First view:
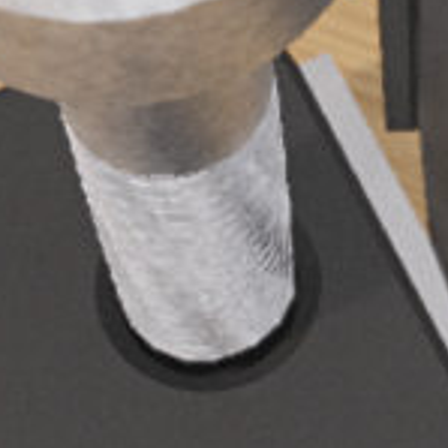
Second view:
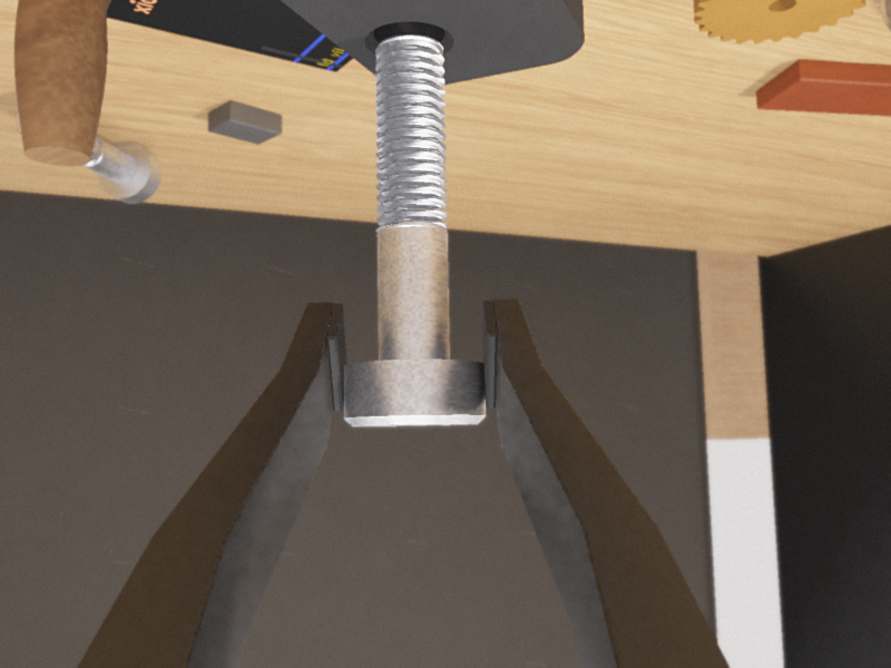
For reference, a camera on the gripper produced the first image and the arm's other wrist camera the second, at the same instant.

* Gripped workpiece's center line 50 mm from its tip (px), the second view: x=412, y=264
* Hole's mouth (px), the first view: x=208, y=284
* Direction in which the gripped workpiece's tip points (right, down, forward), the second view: [-0.02, -0.99, 0.12]
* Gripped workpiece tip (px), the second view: x=409, y=48
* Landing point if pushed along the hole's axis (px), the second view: x=409, y=43
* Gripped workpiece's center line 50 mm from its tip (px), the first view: x=156, y=35
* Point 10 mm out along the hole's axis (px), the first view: x=200, y=245
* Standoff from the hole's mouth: 1.3 mm
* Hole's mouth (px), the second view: x=409, y=42
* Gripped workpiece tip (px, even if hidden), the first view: x=207, y=278
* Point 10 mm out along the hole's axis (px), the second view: x=410, y=85
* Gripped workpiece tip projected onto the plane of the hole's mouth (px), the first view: x=208, y=283

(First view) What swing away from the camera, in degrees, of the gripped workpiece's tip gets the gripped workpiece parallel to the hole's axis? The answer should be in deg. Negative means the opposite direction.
0
